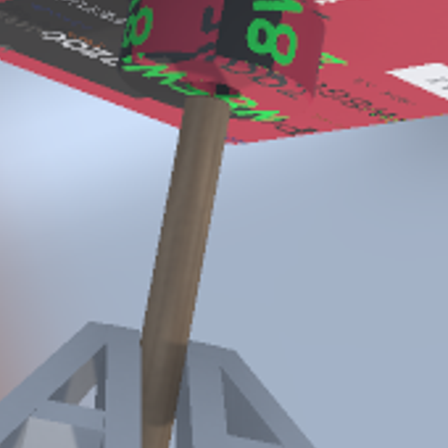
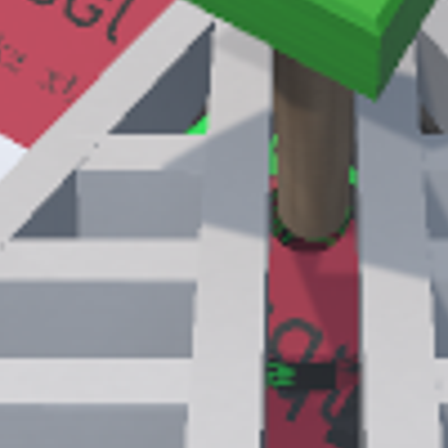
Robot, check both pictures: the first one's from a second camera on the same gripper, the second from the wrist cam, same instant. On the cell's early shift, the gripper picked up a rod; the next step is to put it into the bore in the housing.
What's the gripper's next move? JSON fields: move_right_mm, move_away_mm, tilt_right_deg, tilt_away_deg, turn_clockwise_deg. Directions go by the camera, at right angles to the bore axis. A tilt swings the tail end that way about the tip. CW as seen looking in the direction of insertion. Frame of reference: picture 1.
{"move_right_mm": 0.3, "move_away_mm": 0.0, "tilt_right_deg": 0, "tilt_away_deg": 0, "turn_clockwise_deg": 0}

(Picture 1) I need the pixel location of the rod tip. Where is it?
(208, 101)

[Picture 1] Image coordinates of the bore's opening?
(213, 90)

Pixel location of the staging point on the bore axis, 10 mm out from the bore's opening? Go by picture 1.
(195, 191)

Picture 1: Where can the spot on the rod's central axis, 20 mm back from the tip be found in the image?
(170, 307)

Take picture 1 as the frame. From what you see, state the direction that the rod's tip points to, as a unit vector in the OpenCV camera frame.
[0.18, -0.96, 0.19]

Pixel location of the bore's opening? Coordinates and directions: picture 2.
(308, 212)

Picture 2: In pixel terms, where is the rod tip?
(312, 206)

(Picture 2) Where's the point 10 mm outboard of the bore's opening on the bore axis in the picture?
(308, 160)

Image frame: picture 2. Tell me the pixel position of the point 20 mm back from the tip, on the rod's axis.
(313, 94)

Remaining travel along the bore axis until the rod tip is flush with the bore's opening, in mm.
1.2 mm

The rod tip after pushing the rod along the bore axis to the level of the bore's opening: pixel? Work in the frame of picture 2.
(312, 212)

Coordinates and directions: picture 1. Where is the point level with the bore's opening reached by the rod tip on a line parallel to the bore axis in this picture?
(210, 89)
